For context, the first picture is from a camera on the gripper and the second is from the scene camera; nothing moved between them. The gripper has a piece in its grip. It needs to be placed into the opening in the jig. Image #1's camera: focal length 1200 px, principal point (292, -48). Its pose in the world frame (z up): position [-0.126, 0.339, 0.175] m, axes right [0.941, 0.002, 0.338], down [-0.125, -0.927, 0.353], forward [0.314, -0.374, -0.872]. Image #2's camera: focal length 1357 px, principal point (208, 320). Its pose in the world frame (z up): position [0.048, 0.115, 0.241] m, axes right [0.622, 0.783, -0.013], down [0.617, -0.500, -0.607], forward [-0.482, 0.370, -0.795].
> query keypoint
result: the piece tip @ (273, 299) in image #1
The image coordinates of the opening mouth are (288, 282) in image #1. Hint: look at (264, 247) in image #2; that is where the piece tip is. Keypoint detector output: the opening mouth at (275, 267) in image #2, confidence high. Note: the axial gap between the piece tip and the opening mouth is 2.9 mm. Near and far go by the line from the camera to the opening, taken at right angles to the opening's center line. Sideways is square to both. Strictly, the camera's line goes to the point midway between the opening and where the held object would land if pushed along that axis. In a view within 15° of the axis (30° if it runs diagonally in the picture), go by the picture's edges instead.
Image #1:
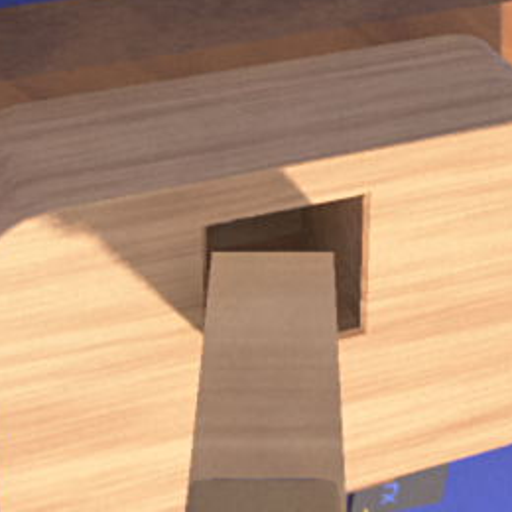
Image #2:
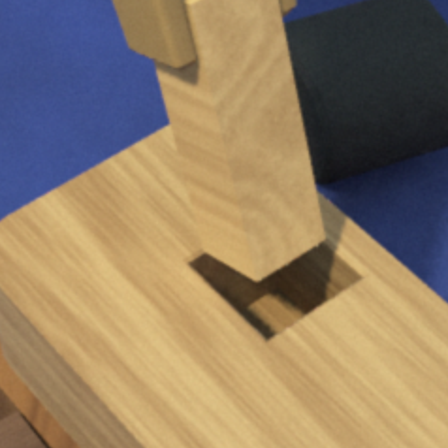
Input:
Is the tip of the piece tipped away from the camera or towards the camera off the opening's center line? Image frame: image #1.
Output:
away
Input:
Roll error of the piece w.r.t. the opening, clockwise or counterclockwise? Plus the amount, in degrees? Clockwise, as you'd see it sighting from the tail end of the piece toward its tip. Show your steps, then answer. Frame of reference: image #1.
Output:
Across its tip, its midline runs from (217, 299) to (328, 299)
Matched to the opening, that would run from (217, 299) to (328, 299)
So it's rolled about 0°
Answer: 0 deg
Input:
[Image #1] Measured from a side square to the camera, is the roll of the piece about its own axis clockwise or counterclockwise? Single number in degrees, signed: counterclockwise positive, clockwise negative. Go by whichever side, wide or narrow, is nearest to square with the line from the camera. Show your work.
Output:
Across its tip, its midline runs from (217, 299) to (328, 299)
Square to the camera, that would run from (217, 298) to (328, 300)
So it's rolled about 1° counterclockwise
Answer: 1
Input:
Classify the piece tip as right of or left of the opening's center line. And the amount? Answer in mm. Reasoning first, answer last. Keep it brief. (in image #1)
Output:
Tip at (273, 299), opening at (288, 282)
Gap along the axis ≈ 2.9 mm
Pushed straight in, it lands at (266, 287)
Its miss has a component of 21.1 px left
Scale that way ≈ 6.9 px/mm
Offset = 21.1 / 6.9 = 3.1 mm
Answer: 3.1 mm left
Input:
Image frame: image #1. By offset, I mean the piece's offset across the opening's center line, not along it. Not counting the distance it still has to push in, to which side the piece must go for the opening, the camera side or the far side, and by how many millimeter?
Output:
To the far side, 1.3 mm.
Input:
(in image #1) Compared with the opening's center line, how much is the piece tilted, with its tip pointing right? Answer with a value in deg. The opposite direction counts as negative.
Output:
18
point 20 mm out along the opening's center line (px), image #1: (338, 371)
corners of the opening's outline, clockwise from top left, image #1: (206, 229), (365, 196), (362, 330), (210, 367)
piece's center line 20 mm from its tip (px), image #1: (270, 397)
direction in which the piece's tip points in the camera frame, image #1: [0.00, -0.36, 0.93]
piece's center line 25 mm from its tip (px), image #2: (238, 135)
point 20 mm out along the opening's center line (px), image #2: (278, 197)
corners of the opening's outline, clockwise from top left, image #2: (187, 260), (282, 202), (363, 274), (267, 337)
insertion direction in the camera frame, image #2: [0.01, 0.61, 0.79]
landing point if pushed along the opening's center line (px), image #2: (264, 257)
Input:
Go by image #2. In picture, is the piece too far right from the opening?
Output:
No
